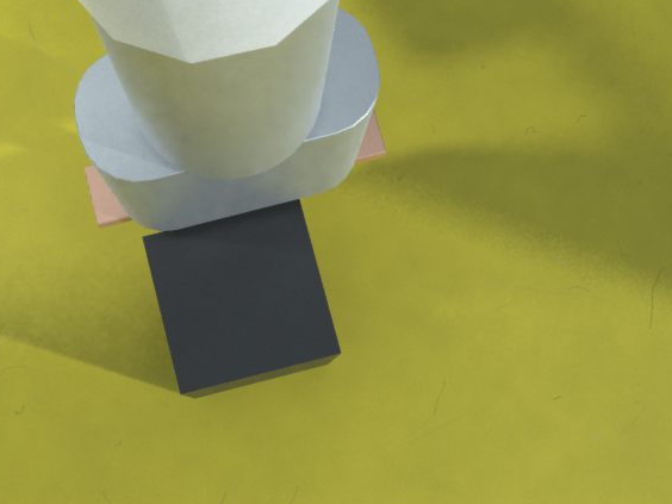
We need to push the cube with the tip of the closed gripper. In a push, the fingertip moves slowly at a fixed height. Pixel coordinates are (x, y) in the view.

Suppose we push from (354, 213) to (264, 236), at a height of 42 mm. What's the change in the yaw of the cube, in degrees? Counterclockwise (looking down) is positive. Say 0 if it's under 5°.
18
